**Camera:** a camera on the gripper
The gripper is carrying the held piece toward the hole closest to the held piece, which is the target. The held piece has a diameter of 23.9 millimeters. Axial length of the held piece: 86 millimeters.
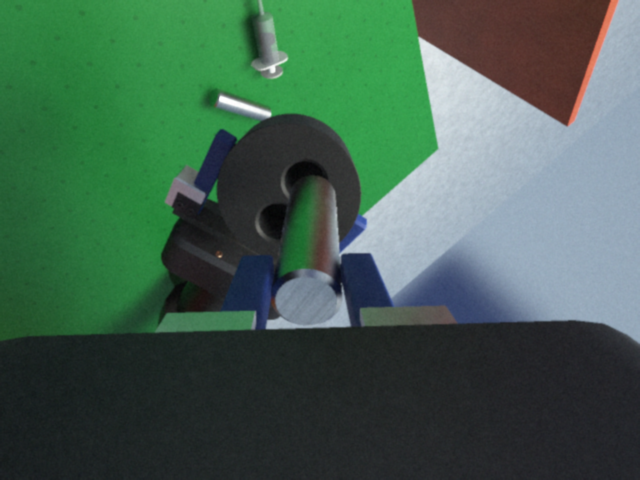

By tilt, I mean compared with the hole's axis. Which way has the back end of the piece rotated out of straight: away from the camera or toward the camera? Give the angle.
Away from the camera, 5°
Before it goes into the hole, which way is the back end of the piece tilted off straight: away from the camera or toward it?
The back end is tilted 5° away from the camera.
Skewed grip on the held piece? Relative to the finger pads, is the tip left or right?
Right
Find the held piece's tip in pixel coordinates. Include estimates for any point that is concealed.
[312, 195]
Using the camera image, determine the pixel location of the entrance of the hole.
[304, 182]
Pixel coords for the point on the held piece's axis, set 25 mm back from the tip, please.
[311, 217]
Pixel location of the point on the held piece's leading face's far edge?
[312, 212]
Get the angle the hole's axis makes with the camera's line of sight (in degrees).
17
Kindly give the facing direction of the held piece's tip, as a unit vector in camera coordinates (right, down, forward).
[0.01, -0.51, 0.86]
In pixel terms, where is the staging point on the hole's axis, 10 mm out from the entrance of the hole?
[304, 187]
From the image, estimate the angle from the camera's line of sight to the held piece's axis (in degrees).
24
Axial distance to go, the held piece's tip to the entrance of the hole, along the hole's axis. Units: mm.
23 mm
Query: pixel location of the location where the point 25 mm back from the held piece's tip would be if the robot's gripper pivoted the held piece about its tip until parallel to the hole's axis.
[312, 213]
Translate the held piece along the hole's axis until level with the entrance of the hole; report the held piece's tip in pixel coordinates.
[312, 183]
